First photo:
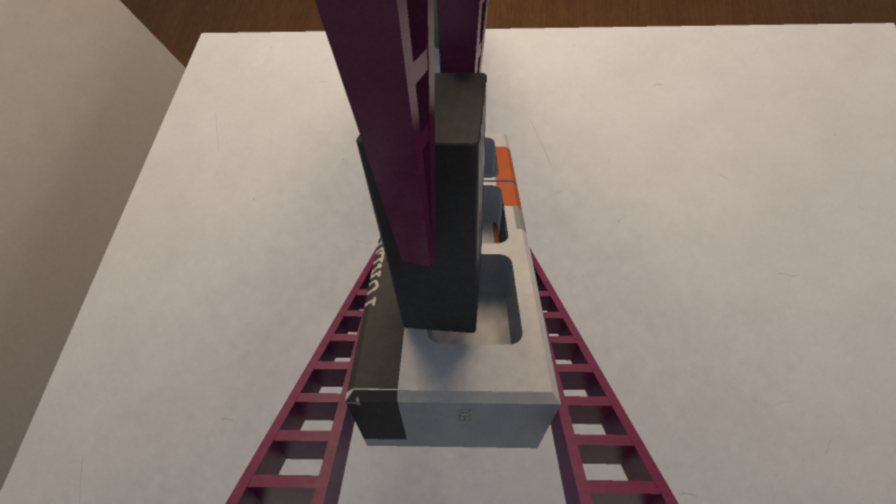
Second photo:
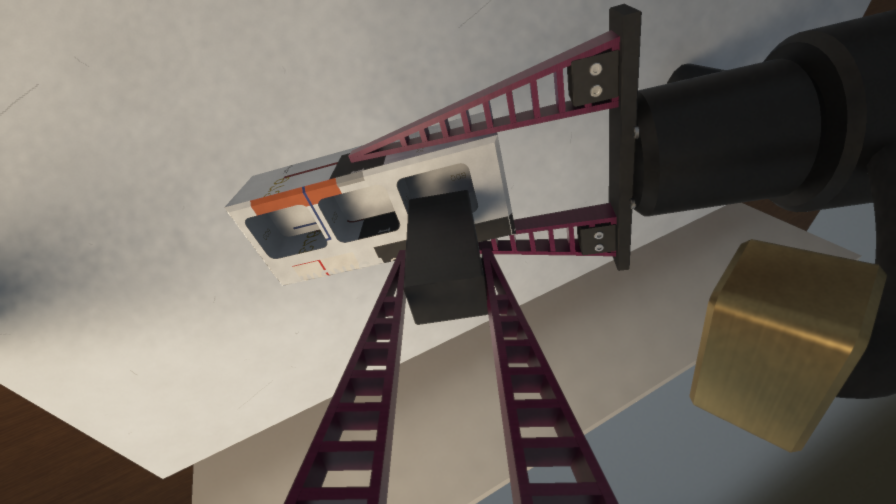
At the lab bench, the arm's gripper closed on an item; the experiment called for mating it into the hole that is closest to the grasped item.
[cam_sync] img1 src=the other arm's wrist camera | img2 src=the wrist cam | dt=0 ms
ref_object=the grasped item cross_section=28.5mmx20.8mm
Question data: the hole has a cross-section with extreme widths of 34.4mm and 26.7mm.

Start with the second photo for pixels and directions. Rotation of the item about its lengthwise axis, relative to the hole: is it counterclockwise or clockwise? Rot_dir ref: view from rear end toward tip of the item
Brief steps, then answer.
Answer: Across its tip, its midline runs from [412, 217] to [470, 207]
Matched to the hole, that would run from [413, 219] to [470, 205]
So it's rolled about 6° clockwise
So: Clockwise

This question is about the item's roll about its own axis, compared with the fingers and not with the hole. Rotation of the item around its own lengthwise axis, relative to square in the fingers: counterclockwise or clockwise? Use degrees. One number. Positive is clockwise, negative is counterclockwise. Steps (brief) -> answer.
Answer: Across its tip, its midline runs from [412, 217] to [470, 207]
Square in the fingers, that would run from [412, 213] to [471, 211]
So it's rolled about 9° counterclockwise
So: -9

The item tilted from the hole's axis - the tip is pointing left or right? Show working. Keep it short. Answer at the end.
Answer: Tip at [441, 212]
50 mm back along its center line: [446, 285]
If it were straight, that would be at [442, 282]
The difference has a component of 4.8 px right
At about 2.65 px/mm, that's 4.8 / 2.65 = 1.8 mm
Its rear end leans asin(1.8 / 50) = 2° that way, so its tip points left
So: Left

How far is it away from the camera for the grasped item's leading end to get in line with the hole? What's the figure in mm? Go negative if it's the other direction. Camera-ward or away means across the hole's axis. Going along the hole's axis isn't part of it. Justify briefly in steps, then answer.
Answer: The second photo: tip at [441, 212], hole at [438, 196]
The first photo: tip at [444, 290], hole at [473, 294]
Let g be the gap along the axis, d the offset away from the second photo's camera, and s the offset to the right in the second photo
s ≈ 1.7 mm
In the second photo it looks 7.9 mm out along the axis: 0.49 g + 0.87 d - 0.01 s = 7.9
In the first photo it looks -8.7 mm across the axis (right is positive): -0.98 d - 0.19 s = -8.7
Solving: g = 1.0 mm, d = 8.5 mm
So: -8.5

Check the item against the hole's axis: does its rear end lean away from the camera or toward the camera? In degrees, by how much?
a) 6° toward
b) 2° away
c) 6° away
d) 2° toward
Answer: b

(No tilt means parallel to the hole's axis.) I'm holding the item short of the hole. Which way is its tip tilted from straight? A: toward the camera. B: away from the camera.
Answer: A
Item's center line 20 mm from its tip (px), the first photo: [440, 244]
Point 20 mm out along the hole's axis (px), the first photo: [476, 247]
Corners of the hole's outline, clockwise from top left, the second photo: [393, 180], [467, 161], [479, 211], [412, 227]
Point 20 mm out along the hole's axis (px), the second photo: [438, 219]
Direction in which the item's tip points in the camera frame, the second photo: [-0.05, -0.64, 0.77]
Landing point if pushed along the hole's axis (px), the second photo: [441, 211]
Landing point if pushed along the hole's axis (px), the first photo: [444, 292]

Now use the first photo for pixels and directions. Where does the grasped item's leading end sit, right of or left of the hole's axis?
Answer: Left

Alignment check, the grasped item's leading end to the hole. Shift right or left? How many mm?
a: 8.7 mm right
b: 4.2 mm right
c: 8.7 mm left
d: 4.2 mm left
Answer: a
